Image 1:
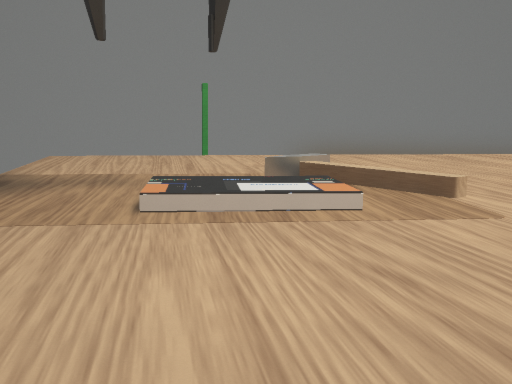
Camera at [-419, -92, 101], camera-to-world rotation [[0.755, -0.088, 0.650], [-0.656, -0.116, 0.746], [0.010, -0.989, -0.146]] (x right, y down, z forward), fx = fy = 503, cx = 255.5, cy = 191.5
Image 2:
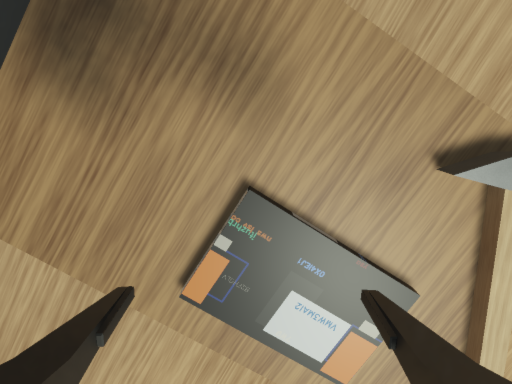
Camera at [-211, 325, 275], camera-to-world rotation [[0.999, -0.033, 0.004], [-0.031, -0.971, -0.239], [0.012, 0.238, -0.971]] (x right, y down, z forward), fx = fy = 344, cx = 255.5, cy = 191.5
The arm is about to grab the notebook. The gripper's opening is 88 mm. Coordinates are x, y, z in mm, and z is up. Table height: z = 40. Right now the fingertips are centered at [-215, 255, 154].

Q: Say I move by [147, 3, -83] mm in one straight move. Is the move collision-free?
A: Yes

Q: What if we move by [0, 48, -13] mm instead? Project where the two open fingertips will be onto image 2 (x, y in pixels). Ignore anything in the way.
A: [131, 162] and [355, 166]
